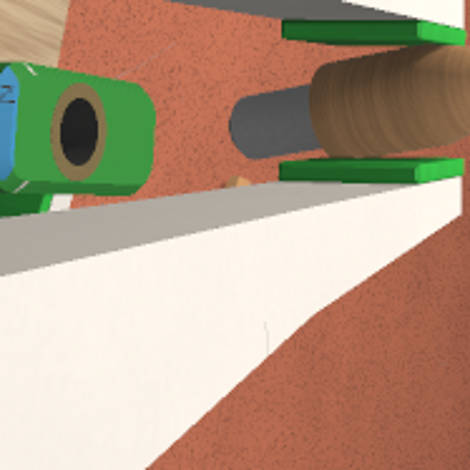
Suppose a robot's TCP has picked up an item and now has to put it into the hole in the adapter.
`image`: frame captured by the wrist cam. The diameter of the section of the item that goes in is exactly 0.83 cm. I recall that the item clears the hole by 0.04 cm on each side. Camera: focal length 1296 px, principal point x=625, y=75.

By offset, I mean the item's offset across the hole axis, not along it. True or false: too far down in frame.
False

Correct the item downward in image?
Yes

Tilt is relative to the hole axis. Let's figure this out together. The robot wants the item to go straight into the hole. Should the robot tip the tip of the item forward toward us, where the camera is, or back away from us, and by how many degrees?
Forward toward us, 10.7 degrees.

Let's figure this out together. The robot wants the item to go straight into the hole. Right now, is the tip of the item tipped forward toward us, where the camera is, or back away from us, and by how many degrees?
Back away from us, 10.7 degrees.

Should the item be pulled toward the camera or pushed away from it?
pushed

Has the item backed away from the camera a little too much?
No

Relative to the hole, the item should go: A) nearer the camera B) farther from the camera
B

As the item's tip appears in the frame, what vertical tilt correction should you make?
Tip tilted up
